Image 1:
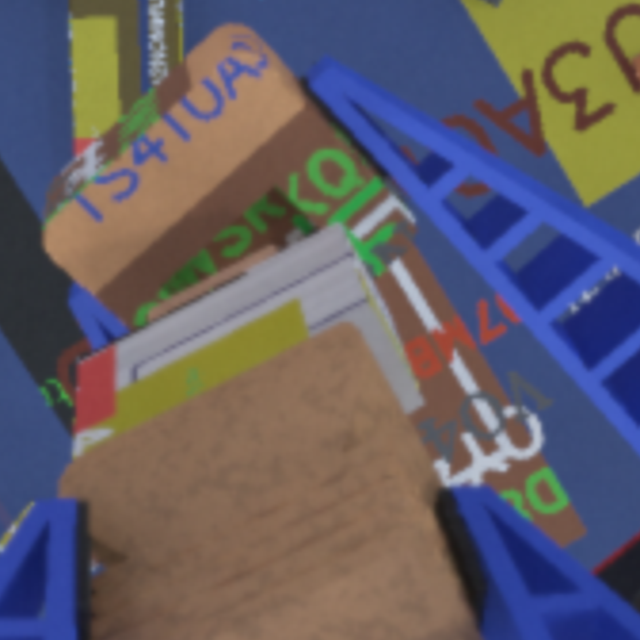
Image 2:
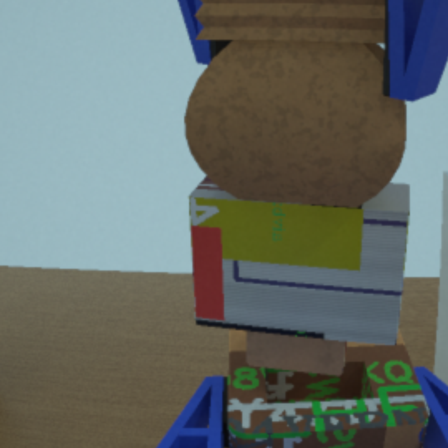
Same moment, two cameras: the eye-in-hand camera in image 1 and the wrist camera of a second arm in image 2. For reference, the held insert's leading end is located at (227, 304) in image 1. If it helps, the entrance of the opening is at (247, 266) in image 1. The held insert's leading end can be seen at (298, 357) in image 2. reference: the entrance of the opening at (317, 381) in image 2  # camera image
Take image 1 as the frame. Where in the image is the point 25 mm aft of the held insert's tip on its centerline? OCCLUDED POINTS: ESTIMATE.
(240, 384)
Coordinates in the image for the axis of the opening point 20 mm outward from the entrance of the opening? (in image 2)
(321, 305)
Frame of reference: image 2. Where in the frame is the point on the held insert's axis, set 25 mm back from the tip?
(301, 251)
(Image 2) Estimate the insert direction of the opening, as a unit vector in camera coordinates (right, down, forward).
[0.02, 0.92, 0.39]
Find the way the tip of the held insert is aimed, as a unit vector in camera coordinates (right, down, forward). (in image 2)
[0.02, 0.93, 0.36]
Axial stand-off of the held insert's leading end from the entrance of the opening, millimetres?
7 mm
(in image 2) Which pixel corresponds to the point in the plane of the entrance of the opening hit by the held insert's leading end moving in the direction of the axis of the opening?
(297, 381)
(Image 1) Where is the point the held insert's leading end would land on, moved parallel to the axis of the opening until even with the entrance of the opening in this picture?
(223, 284)
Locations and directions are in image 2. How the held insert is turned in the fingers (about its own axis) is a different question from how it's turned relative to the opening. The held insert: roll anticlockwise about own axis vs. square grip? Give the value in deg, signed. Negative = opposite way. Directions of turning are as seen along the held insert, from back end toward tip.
29
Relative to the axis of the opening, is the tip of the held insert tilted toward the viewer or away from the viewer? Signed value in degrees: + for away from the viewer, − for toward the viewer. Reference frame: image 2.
-2
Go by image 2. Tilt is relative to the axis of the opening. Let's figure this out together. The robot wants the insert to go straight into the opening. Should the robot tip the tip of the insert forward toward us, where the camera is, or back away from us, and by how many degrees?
Back away from us, 2 degrees.
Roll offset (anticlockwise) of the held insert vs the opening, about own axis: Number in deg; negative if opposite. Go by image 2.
-14
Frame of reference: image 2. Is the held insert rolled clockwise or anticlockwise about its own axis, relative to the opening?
clockwise
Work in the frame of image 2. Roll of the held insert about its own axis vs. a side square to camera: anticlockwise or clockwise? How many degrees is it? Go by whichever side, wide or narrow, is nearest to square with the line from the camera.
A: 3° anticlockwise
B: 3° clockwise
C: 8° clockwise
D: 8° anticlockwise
C
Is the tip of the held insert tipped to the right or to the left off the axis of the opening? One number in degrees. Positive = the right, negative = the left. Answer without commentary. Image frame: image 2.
0
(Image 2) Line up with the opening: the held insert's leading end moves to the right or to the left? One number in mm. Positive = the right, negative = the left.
4
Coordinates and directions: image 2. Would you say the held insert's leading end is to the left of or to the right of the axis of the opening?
left
